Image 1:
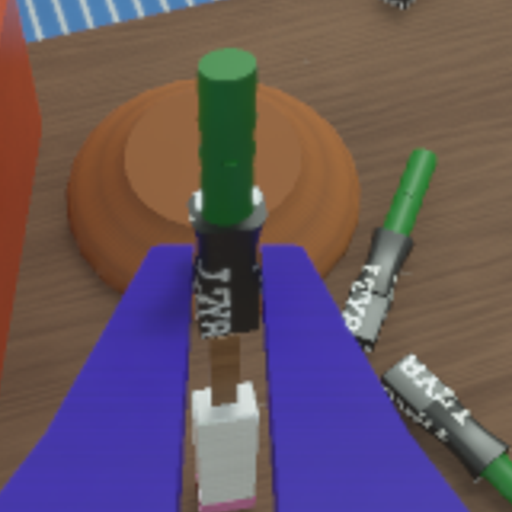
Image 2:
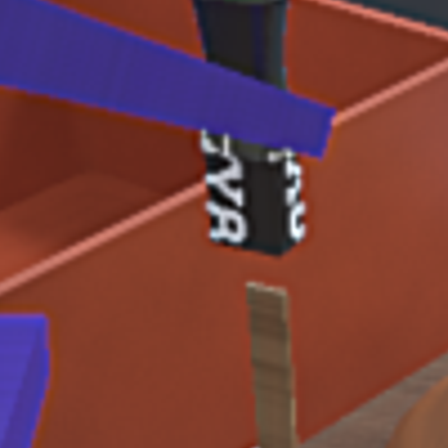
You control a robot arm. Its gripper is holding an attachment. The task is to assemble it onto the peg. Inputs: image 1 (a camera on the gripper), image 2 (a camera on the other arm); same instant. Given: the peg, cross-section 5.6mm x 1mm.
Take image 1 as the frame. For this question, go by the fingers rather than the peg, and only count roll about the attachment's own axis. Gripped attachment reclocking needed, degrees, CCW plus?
-9.6°
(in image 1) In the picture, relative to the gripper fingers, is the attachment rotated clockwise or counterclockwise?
It's rotated counterclockwise.
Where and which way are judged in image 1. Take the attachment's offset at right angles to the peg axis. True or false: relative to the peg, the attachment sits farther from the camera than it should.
False
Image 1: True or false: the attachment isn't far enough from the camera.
True
